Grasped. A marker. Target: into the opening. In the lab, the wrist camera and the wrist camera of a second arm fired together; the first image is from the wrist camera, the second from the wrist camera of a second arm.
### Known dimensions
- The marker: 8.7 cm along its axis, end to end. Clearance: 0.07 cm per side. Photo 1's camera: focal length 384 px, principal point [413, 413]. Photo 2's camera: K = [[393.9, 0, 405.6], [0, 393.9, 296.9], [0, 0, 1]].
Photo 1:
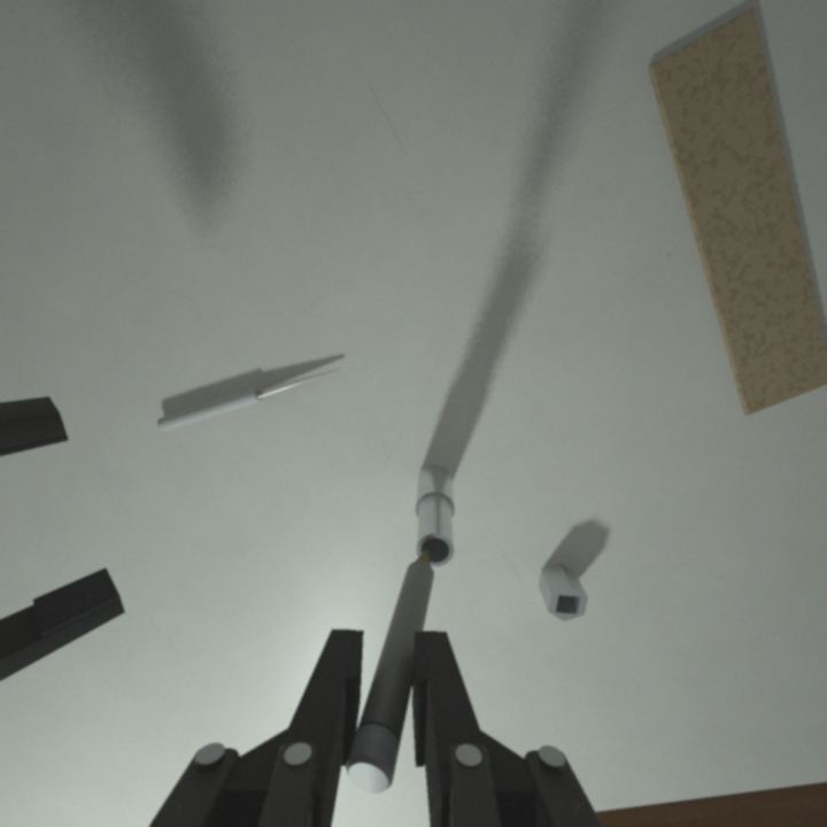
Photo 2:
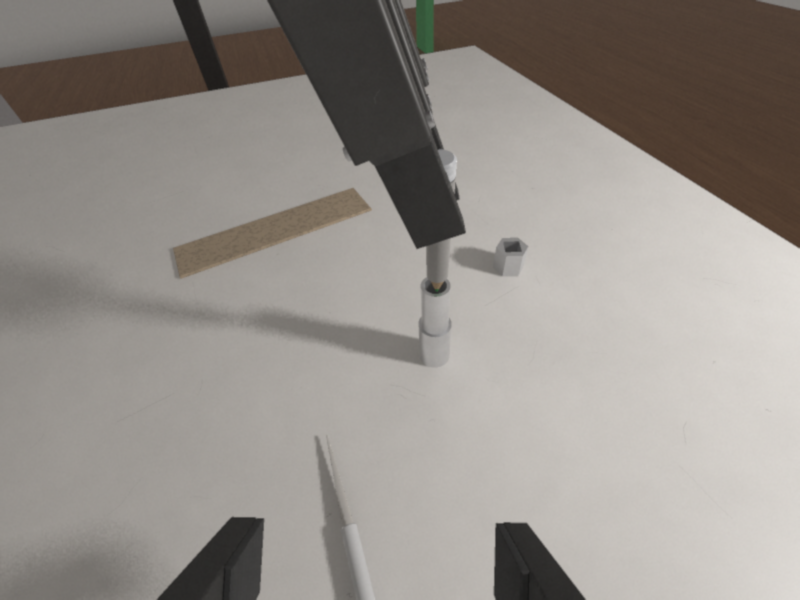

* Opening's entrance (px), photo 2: [435, 285]
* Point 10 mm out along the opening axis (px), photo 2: [435, 273]

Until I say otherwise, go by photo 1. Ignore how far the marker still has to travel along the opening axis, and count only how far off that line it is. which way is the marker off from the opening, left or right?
left

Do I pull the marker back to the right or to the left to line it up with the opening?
right
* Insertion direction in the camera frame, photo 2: [0.04, 0.67, 0.74]
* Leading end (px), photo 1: [426, 550]
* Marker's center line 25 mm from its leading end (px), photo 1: [416, 590]

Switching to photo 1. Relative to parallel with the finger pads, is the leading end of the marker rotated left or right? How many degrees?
12° right
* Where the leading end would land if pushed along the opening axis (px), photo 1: [426, 550]
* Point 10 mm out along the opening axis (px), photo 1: [435, 565]

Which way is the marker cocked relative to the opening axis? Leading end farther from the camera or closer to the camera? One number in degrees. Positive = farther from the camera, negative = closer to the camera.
0
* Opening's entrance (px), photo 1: [435, 550]
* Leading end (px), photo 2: [436, 290]

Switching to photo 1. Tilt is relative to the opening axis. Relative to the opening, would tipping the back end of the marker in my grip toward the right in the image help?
Yes

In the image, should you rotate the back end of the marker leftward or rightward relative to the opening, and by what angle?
Rightward, 8°
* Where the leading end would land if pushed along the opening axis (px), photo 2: [436, 290]
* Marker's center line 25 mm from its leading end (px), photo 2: [437, 262]
